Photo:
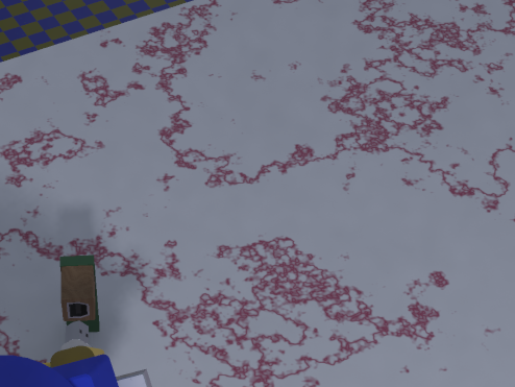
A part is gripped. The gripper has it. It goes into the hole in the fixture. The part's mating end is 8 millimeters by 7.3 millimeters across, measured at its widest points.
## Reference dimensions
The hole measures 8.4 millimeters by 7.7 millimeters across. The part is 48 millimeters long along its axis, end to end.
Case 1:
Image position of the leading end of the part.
(78, 326)

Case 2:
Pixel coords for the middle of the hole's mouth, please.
(78, 310)

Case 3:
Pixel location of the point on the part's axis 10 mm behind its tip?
(77, 345)

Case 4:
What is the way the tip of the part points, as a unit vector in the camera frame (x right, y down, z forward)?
[-0.02, -0.79, 0.61]

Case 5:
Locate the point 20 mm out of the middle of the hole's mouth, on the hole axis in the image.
(78, 344)

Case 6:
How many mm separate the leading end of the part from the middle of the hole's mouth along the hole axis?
8.6 mm

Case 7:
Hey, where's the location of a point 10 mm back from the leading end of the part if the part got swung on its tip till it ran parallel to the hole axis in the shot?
(78, 344)

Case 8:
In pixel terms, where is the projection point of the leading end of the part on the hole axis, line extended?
(78, 324)

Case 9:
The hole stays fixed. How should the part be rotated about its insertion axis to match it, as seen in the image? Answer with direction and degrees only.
clockwise 42 degrees

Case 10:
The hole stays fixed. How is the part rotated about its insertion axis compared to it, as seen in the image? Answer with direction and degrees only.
counterclockwise 42 degrees

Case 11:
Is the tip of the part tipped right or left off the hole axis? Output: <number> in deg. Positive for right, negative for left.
1

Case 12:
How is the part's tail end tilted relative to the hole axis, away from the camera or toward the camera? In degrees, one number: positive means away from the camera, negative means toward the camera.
3
